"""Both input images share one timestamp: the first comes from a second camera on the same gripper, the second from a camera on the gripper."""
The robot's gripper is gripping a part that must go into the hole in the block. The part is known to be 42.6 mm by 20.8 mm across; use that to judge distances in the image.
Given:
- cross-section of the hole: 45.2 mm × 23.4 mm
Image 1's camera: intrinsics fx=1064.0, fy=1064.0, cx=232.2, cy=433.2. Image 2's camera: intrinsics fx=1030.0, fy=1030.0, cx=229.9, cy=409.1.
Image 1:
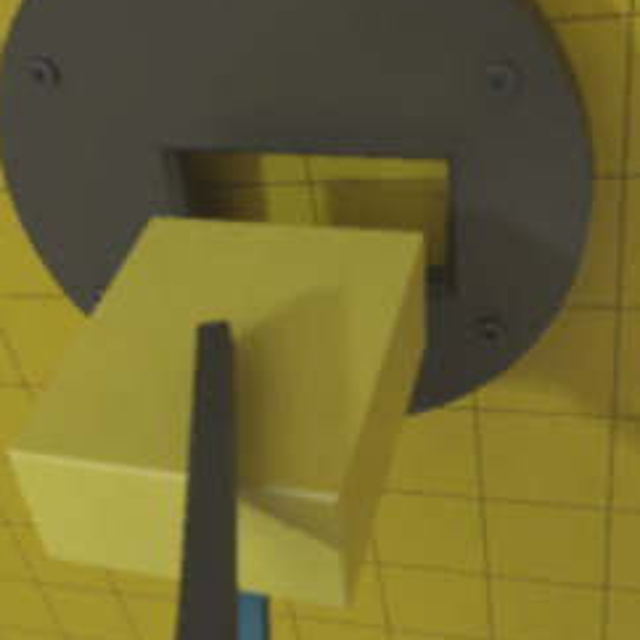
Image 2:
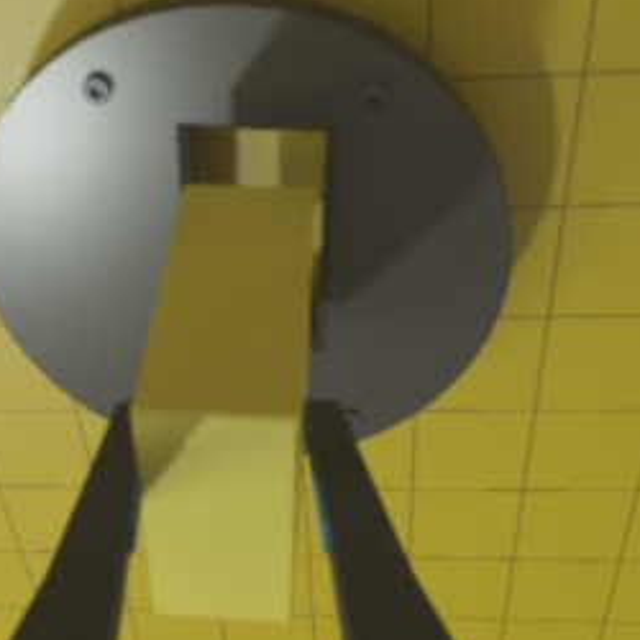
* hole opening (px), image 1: (308, 224)
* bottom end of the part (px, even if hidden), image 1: (290, 279)
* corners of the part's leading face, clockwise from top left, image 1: (157, 218), (421, 233), (422, 339), (178, 317)
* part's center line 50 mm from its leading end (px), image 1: (186, 512)
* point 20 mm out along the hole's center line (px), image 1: (276, 296)
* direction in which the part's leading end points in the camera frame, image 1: [0.30, -0.69, 0.66]
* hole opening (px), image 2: (256, 246)
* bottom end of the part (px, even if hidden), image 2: (250, 292)
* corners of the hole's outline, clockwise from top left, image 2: (188, 133), (325, 137), (316, 343), (199, 338)
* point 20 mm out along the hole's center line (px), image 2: (247, 313)
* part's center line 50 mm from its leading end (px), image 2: (221, 509)
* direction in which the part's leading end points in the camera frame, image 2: [0.10, -0.68, 0.72]
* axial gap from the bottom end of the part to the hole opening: 15.3 mm
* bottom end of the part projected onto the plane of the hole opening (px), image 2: (257, 242)
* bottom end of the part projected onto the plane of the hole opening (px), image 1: (314, 225)
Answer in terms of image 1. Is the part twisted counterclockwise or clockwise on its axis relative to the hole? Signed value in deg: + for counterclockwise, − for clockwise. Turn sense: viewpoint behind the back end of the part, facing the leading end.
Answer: 0
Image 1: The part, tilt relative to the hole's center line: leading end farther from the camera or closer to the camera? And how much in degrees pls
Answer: 0°
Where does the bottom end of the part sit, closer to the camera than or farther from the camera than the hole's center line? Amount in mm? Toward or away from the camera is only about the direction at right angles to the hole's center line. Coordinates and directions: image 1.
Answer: closer, 0.3 mm
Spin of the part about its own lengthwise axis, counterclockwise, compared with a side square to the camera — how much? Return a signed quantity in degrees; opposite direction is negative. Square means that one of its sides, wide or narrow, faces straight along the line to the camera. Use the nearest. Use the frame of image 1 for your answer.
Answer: 25
